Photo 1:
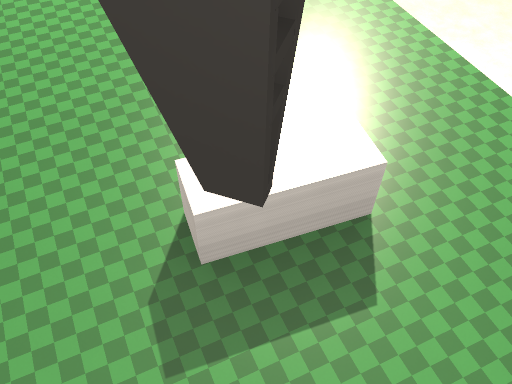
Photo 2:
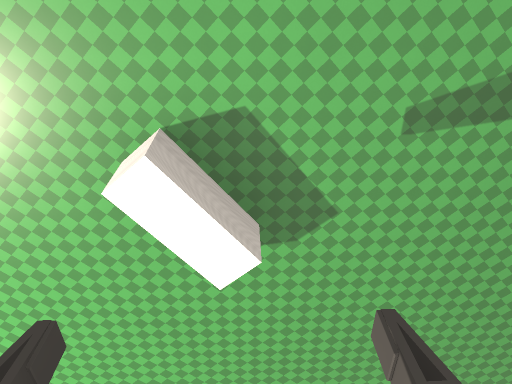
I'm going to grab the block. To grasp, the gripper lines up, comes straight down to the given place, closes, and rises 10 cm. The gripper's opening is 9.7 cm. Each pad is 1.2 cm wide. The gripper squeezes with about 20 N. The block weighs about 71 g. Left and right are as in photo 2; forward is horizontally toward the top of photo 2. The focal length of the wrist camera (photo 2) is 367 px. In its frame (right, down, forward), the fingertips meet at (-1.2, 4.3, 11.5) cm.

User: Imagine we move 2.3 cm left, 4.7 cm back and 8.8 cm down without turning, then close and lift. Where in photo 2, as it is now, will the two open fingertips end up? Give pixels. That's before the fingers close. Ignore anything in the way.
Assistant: (107, 263) and (275, 258)

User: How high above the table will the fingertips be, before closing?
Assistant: 1.4 cm

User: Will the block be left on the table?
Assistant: Yes.
